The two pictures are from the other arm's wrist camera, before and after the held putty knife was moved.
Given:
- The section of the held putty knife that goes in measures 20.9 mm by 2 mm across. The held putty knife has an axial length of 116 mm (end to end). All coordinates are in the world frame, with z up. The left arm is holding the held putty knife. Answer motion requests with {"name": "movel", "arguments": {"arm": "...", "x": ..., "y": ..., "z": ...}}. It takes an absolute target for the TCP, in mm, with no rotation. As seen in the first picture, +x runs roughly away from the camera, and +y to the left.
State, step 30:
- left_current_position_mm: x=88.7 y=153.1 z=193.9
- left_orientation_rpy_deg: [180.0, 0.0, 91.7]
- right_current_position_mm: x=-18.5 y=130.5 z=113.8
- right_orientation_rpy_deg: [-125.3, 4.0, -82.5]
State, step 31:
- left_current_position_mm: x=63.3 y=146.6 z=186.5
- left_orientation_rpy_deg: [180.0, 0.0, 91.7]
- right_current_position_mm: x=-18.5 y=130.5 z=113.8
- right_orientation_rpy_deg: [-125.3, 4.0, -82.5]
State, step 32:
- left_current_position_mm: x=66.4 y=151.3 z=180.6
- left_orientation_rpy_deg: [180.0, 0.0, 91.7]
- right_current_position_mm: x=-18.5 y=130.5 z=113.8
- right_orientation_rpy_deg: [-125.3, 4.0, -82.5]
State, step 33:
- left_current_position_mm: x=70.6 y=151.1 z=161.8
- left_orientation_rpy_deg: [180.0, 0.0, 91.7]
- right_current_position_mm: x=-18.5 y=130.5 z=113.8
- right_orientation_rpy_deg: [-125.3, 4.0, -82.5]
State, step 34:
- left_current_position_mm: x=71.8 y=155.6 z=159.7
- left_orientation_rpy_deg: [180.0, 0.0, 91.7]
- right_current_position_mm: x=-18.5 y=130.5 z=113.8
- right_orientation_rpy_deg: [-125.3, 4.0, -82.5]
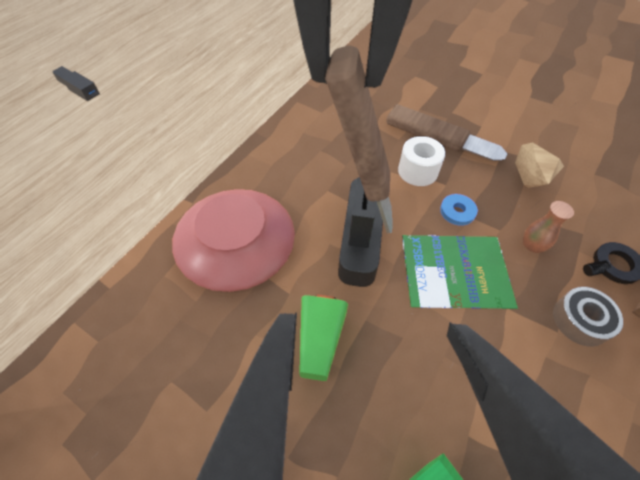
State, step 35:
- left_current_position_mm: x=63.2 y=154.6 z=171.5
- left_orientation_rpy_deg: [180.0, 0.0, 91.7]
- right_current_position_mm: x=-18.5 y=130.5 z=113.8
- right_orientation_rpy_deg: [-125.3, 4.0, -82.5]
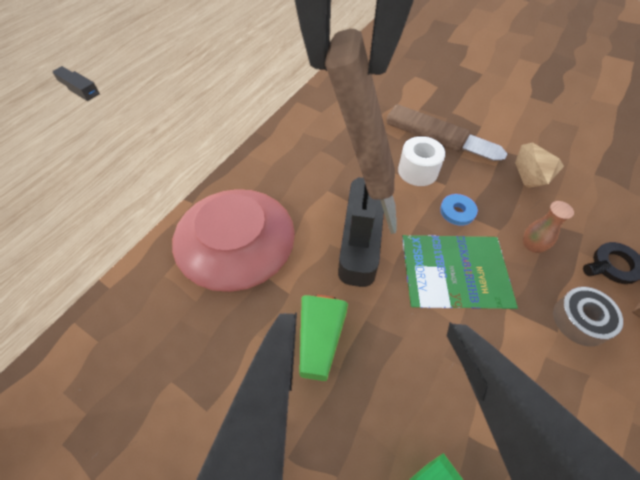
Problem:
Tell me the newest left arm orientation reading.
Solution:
[180.0, 0.0, 91.7]
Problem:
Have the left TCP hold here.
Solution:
{"name": "movel", "arguments": {"arm": "left", "x": 63.2, "y": 154.6, "z": 171.5}}
